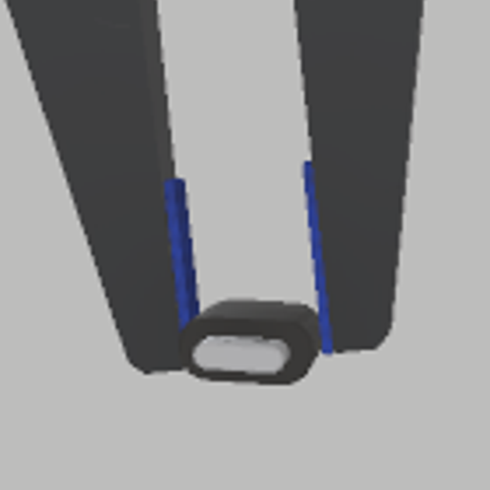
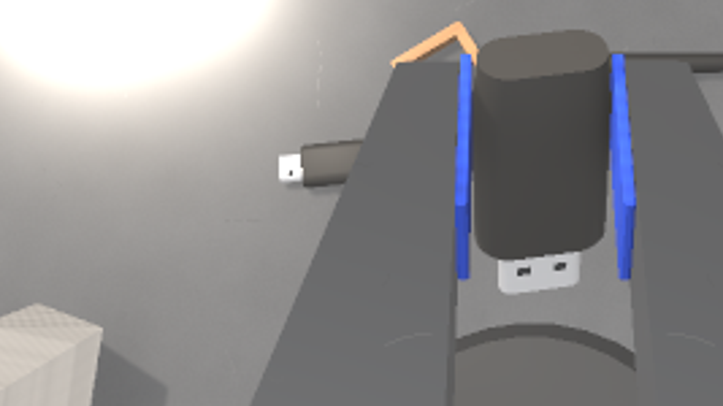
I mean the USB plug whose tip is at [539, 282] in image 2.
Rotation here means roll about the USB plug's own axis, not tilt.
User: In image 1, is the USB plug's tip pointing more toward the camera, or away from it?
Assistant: Toward
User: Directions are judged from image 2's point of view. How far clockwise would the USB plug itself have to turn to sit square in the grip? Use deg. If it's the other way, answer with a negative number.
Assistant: 10.4
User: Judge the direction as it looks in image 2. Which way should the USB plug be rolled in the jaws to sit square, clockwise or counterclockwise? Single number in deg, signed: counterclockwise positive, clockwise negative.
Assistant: -10.4
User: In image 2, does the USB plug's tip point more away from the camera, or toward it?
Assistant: Away
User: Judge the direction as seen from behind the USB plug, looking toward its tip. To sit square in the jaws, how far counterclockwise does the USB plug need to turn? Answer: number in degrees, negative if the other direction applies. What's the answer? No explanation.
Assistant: -10.4
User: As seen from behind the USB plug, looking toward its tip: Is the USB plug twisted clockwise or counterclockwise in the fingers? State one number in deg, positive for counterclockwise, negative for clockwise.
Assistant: 10.4
